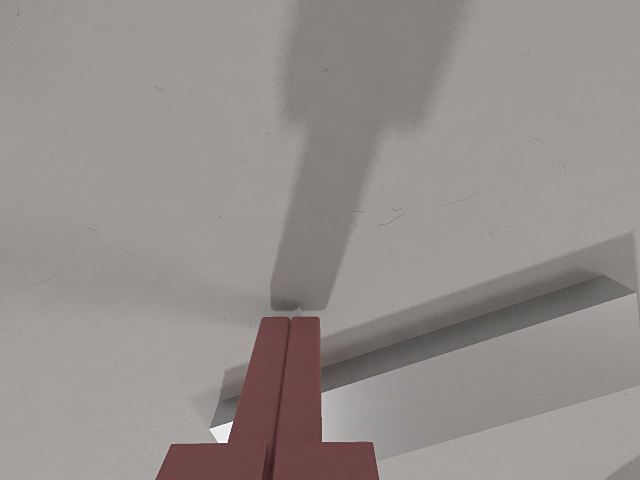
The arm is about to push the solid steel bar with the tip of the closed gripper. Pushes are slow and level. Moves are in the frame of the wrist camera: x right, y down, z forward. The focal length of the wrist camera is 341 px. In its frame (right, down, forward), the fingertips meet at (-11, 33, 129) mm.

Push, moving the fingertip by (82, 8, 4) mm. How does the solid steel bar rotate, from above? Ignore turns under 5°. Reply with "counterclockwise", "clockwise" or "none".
clockwise
